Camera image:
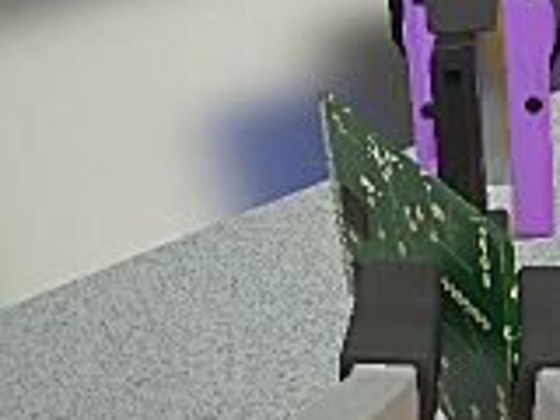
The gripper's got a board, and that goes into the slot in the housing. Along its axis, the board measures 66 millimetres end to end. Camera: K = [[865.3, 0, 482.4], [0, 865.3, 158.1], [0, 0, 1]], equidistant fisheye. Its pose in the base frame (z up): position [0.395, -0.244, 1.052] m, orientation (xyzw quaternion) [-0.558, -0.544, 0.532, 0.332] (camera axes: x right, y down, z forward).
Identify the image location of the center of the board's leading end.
(336,195)
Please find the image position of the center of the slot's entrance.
(460,179)
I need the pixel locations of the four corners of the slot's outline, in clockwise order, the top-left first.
(442,70), (461,69), (476,278), (460,279)
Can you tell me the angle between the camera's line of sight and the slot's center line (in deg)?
22 degrees
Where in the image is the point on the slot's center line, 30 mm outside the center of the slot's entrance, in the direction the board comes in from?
(453,258)
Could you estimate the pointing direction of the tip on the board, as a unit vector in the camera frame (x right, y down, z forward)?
[-0.46, -0.30, 0.84]
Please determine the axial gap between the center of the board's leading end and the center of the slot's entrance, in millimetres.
1.1 mm
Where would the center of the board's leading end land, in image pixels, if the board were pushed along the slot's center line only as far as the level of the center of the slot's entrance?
(337,192)
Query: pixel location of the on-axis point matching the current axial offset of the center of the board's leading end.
(460,182)
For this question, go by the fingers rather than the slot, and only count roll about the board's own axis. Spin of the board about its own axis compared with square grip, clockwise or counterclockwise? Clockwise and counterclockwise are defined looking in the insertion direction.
Counterclockwise
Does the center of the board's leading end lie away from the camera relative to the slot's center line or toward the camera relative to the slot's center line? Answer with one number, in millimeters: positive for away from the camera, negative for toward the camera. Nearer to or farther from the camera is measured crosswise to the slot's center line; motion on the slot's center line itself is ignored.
+8.5
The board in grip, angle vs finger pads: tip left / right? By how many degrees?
Left, 28 degrees
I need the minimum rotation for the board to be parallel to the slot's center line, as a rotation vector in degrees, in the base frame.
[-3, -6, -27]
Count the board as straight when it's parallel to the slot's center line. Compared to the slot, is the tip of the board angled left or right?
Left.
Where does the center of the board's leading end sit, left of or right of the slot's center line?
Left
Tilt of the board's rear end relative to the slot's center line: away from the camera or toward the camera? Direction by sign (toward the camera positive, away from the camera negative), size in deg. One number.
+9
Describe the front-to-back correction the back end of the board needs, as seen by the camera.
Leaning away from the camera
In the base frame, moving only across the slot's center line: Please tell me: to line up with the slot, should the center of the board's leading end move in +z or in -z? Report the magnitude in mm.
-z, 2.6 mm
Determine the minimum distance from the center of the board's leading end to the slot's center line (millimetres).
22.3 mm
